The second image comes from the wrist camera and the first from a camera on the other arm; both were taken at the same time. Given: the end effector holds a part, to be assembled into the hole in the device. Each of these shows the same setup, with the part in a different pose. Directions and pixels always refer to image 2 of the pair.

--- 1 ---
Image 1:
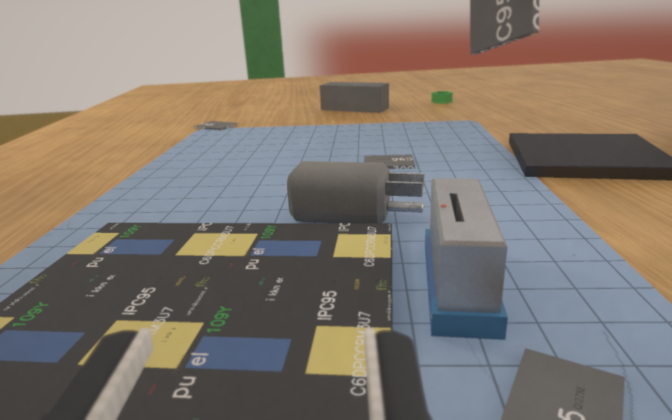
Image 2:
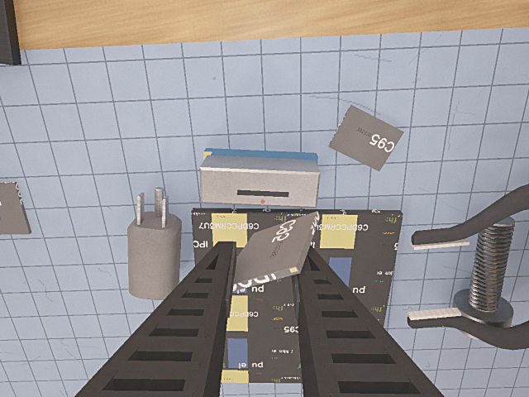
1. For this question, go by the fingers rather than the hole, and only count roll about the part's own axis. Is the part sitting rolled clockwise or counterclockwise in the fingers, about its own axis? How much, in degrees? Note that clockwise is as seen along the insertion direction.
Counterclockwise, 28.6°
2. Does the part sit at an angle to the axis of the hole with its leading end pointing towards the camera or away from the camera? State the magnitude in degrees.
Towards, 0.2°
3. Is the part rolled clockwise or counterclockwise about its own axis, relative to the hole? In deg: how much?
Counterclockwise, 30.3°
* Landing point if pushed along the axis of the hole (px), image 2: [279, 176]

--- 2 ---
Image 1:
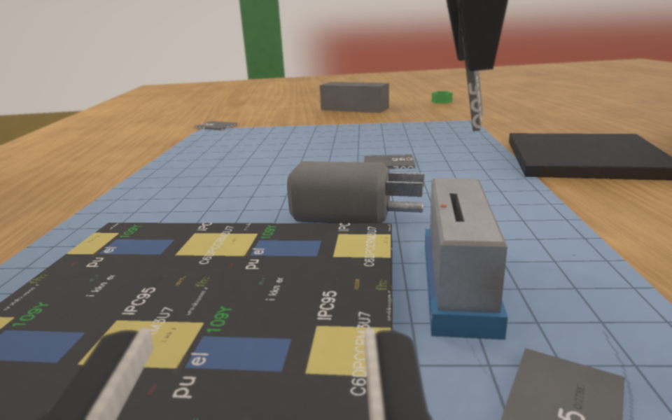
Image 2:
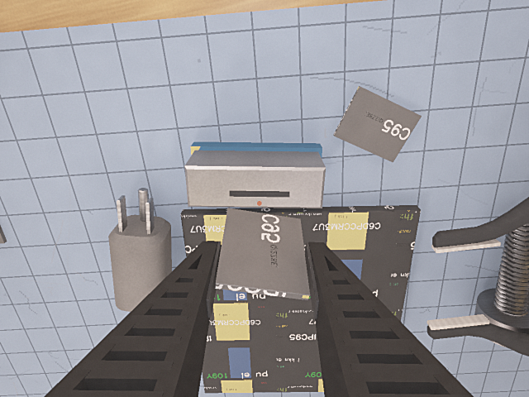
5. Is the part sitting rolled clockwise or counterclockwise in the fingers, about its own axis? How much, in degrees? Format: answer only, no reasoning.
Clockwise, 9.7°
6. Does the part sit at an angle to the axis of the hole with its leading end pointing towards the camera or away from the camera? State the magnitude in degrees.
Towards, 9.6°
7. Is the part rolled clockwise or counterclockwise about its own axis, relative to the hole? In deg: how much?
Clockwise, 9.7°
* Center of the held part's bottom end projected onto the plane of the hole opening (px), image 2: [264, 183]

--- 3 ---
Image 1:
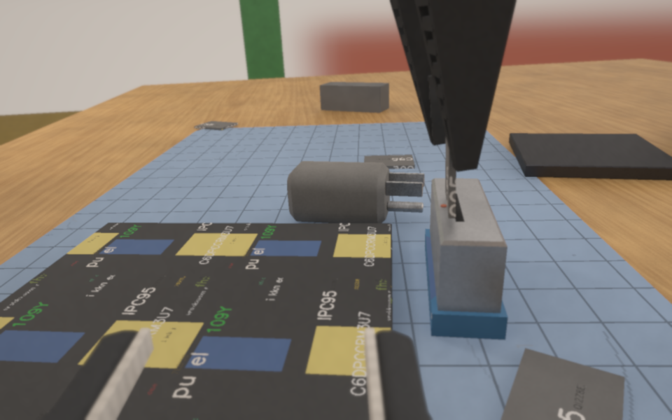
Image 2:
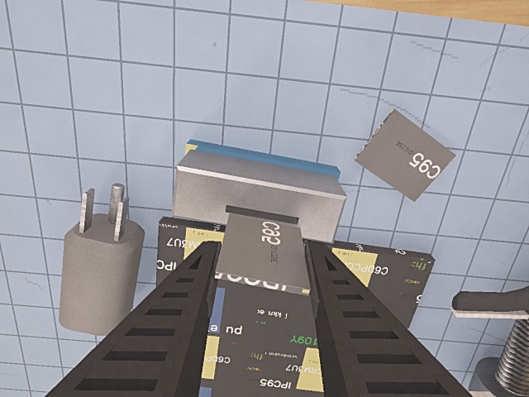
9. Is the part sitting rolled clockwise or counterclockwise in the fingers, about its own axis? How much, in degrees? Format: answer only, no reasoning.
Clockwise, 11.8°
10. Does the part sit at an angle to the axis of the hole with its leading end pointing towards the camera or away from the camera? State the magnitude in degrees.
Towards, 1.9°
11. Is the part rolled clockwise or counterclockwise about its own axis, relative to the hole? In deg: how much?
Clockwise, 1.8°
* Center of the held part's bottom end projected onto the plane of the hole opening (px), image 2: [264, 221]

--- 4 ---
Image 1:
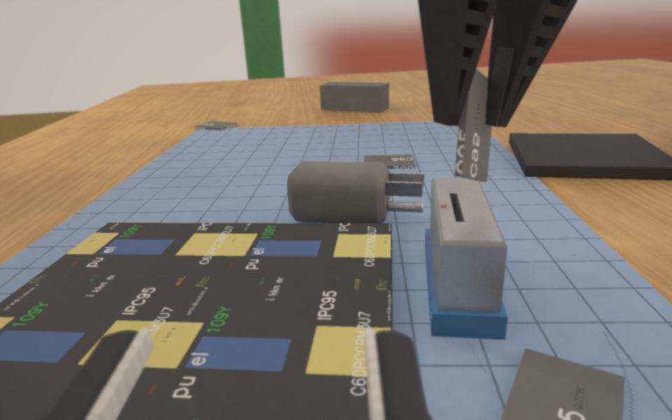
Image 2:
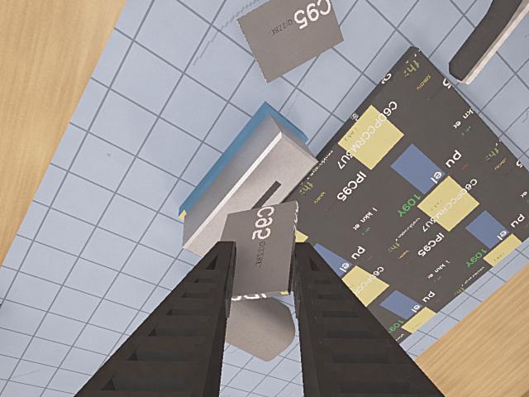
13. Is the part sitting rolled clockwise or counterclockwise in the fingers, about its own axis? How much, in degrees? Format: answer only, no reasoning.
Counterclockwise, 23.0°
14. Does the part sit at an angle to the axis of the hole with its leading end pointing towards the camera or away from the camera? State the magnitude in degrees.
Towards, 10.0°
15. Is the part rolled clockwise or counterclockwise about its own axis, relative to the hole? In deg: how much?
Clockwise, 27.0°
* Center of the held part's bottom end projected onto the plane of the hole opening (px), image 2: [257, 192]

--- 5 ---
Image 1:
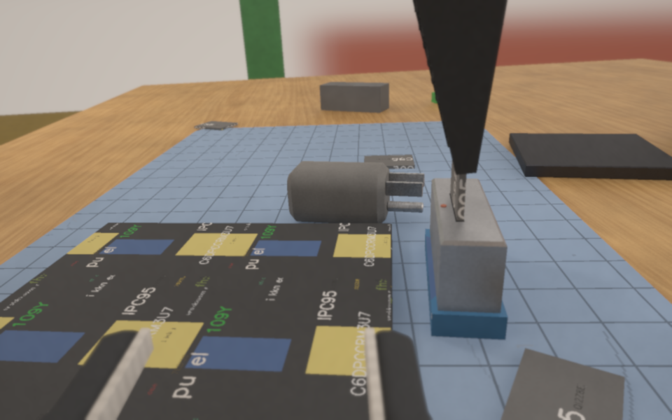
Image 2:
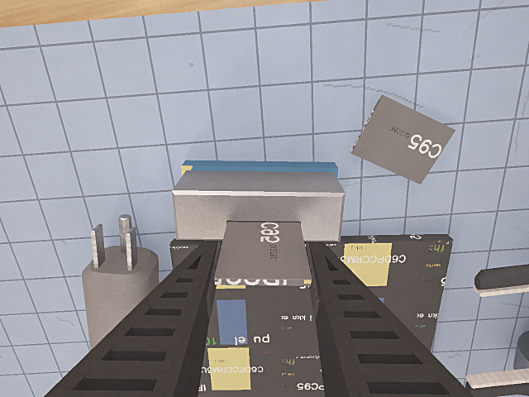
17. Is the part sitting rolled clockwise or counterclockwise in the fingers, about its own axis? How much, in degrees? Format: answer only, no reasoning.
0.0°
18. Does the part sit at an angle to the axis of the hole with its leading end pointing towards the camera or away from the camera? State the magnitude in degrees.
0.0°
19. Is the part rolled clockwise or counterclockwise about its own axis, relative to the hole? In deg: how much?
0.0°
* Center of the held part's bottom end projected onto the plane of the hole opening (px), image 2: [263, 224]
